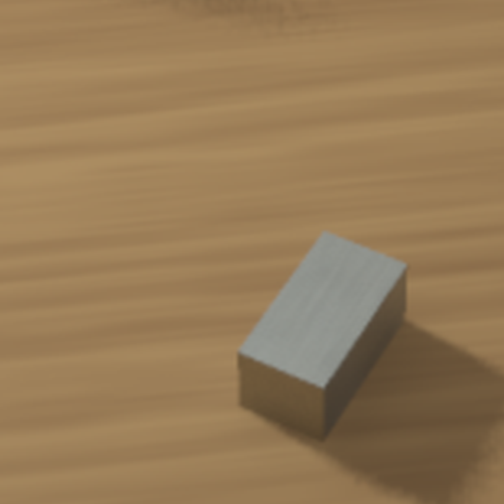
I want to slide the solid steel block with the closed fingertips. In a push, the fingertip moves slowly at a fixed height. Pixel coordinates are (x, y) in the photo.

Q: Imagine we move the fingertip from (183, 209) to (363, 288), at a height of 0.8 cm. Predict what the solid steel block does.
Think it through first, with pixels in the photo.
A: In the photo, it goes mostly right.
The center of mass is at (323, 335).
The push's line passes above the center of mass.
Pushing right, above the center of mass, turns it clockwise.
Answer: It slides, and turns clockwise by about 45° (seen from above).
